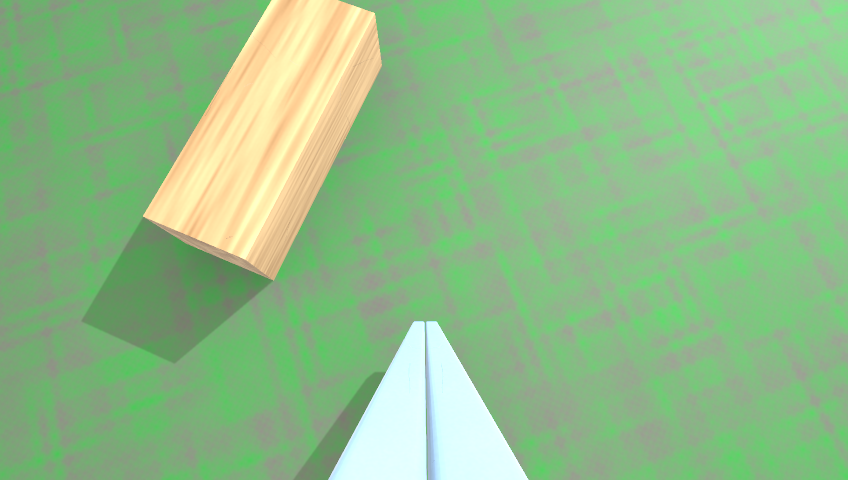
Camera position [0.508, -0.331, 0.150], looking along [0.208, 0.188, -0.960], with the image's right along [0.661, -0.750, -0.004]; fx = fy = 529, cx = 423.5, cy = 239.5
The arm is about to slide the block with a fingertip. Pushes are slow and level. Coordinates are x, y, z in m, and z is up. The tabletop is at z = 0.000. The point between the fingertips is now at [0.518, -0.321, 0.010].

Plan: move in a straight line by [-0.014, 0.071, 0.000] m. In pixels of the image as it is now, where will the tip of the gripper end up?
[202, 206]

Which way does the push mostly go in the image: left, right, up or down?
left

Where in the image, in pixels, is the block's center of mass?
[278, 131]

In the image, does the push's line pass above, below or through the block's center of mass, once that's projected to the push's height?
Below it

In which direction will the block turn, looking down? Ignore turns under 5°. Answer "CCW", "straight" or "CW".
CW

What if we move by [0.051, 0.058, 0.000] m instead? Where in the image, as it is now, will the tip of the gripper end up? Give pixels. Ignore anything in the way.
[392, 80]
